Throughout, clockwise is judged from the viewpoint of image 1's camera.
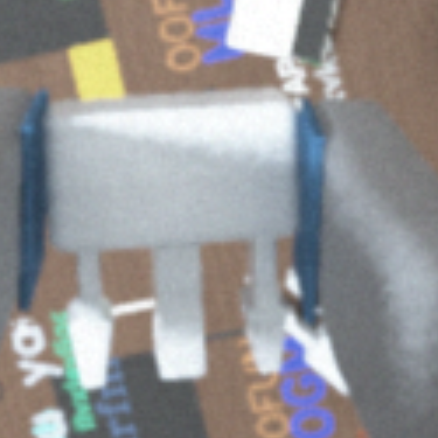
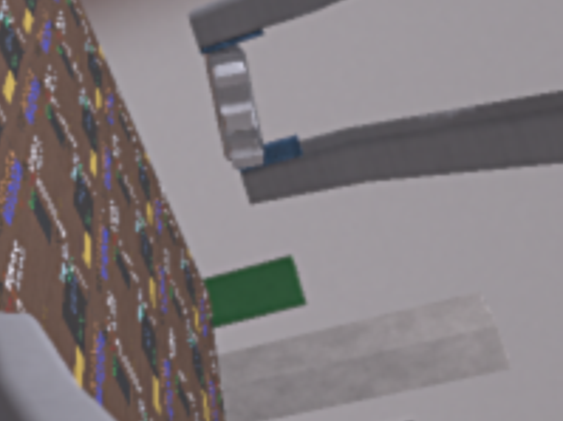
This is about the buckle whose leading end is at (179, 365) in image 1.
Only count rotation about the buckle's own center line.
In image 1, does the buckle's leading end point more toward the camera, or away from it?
away
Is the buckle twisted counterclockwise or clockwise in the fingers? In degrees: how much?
6 deg counterclockwise
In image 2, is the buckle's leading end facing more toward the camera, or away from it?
toward
